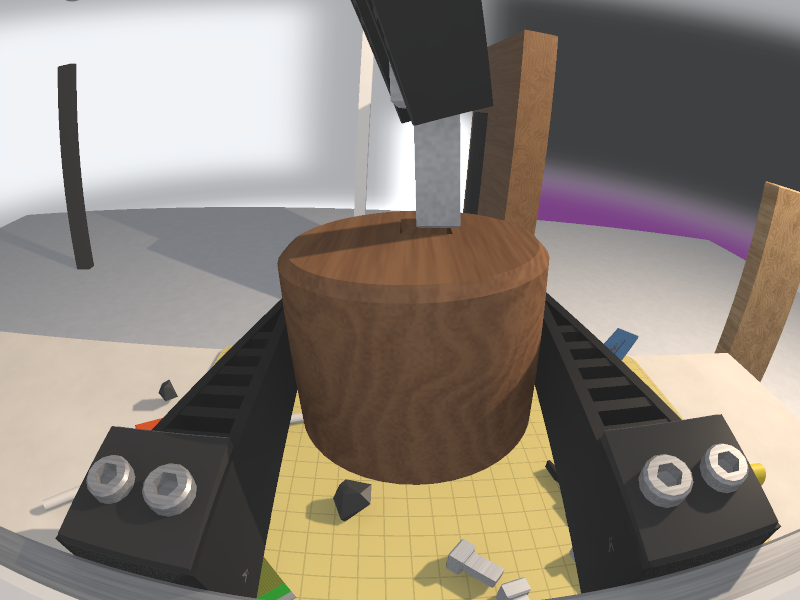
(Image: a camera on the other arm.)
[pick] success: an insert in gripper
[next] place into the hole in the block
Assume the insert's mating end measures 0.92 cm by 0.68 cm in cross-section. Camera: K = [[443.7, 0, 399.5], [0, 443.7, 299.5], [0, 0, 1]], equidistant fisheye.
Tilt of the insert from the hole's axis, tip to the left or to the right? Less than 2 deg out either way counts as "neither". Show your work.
Tip at (438, 221)
10 mm back along its center line: (437, 160)
If it were straight, that would be at (437, 160)
The difference has a component of 0.0 px to the right
At about 6.32 px/mm, that's 0.0 / 6.32 = 0.0 mm
Its back end leans asin(0.0 / 10) = 0° that way
Answer: neither

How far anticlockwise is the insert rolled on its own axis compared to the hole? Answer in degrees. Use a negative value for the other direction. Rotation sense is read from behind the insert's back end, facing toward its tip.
-4

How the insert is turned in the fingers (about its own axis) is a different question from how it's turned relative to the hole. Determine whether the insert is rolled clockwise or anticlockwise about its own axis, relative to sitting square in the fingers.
clockwise
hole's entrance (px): (425, 225)
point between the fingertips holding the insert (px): (441, 115)
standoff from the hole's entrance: 0.7 mm
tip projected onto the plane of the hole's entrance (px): (438, 225)
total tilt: 0 deg
